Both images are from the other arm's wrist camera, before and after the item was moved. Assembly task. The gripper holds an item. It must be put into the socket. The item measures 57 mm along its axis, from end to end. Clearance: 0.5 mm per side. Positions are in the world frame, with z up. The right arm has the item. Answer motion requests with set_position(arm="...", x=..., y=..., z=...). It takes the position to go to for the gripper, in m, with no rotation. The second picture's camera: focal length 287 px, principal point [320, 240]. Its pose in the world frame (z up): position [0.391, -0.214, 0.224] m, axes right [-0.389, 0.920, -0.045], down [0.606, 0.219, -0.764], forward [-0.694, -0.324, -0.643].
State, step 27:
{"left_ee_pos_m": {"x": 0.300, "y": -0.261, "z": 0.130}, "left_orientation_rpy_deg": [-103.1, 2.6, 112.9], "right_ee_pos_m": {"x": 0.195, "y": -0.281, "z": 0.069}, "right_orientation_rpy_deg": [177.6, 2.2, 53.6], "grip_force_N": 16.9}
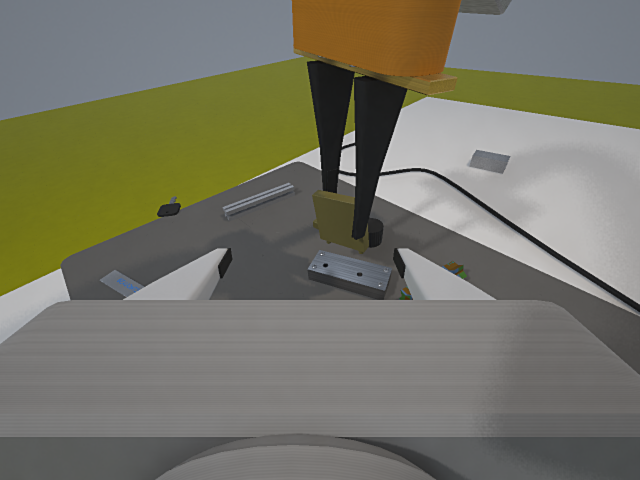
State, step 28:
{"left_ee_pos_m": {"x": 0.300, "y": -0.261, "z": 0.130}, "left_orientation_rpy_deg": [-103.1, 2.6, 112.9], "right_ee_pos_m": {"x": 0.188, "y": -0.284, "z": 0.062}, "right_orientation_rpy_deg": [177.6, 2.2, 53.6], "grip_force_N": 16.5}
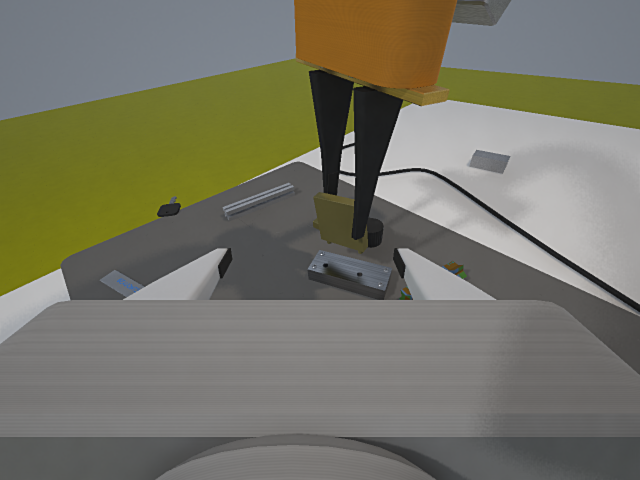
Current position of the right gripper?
{"x": 0.188, "y": -0.284, "z": 0.062}
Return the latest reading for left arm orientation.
[-103.1, 2.6, 112.9]
